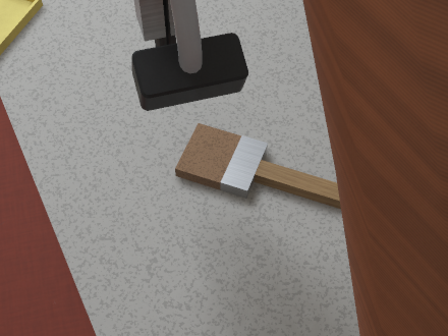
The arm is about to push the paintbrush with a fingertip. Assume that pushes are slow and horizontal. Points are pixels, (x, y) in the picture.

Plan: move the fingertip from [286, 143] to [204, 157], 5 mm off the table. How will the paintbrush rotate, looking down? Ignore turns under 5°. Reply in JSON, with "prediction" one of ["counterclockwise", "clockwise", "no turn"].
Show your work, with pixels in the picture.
In the picture, it goes mostly left.
The center of mass is at [260, 171].
The push's line passes above the center of mass.
Pushing left, above the center of mass, turns it counterclockwise.
Answer: {"prediction": "counterclockwise"}
